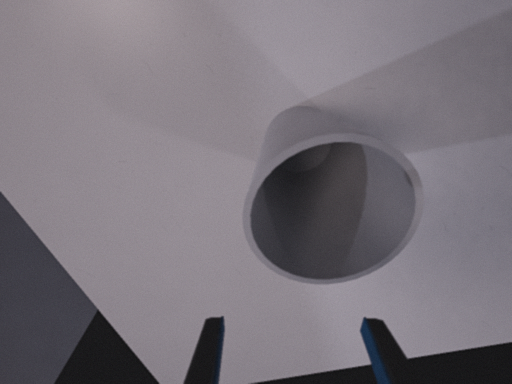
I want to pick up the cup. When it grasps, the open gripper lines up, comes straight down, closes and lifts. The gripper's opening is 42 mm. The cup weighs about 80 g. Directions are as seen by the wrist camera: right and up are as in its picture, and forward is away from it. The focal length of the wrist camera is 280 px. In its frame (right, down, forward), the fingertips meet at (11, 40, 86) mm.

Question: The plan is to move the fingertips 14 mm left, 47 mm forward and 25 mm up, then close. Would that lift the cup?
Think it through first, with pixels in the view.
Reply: Open fingertips: (206, 223) and (294, 224)
Their height above the table: 106 mm
Way in: clear.
The fingers overlap it by 5 mm from their tips.
Width at the pads: 4 mm
Once gripped, the pads press on it head-on.
Weight: about 80 g
Center of mass: (310, 168), 38 mm horizontally from the middle of where it's gripped
The pads can hold that.
Answer: Yes

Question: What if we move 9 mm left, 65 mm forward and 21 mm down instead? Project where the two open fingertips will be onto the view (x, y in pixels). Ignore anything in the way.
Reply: (221, 305) and (299, 305)

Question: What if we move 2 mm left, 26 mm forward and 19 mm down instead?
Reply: (227, 338) and (332, 339)

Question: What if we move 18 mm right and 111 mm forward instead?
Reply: (267, 249) and (326, 249)

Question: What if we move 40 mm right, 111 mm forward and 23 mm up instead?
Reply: (299, 217) and (358, 217)

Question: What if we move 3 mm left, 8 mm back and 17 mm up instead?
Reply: (208, 275) and (360, 276)

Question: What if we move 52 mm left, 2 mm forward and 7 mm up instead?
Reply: (60, 296) and (193, 297)
